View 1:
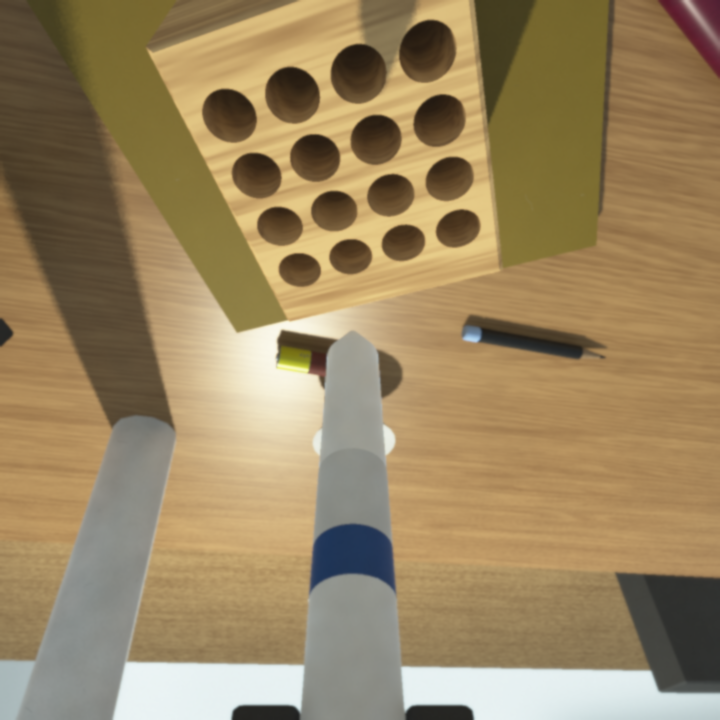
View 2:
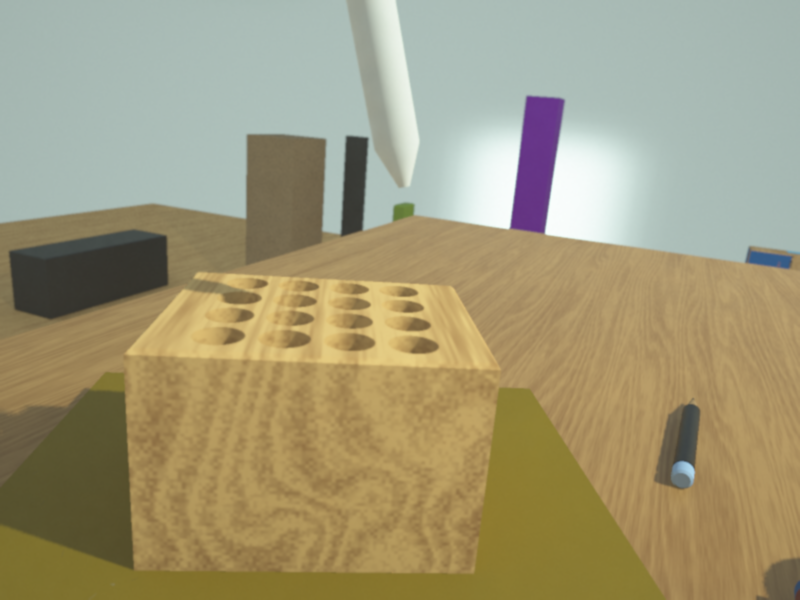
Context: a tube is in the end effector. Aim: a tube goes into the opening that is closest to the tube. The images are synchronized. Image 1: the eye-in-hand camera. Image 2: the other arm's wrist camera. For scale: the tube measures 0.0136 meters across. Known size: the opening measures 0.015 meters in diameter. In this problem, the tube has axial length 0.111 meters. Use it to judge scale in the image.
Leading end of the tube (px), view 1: (352, 335)
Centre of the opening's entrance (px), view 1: (350, 257)
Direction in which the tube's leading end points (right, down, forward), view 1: [0.00, -0.53, 0.85]
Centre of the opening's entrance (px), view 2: (407, 323)
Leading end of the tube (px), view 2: (404, 186)
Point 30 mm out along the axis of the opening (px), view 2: (415, 231)
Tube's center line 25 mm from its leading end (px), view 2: (388, 101)
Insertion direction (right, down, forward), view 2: [-0.08, 0.96, 0.29]
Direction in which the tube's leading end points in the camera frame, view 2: [0.18, 0.95, 0.26]
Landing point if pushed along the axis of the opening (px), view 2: (393, 322)
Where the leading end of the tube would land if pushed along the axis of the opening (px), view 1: (348, 246)
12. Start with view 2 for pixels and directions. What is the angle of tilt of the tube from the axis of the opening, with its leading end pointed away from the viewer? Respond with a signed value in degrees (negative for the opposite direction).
-1
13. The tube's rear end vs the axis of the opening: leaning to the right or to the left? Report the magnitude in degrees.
15° left
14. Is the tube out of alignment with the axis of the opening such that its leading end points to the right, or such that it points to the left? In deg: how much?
15° right
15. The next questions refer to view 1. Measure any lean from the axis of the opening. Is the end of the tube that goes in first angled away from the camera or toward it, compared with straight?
away
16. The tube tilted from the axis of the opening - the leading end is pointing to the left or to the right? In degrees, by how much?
1° right
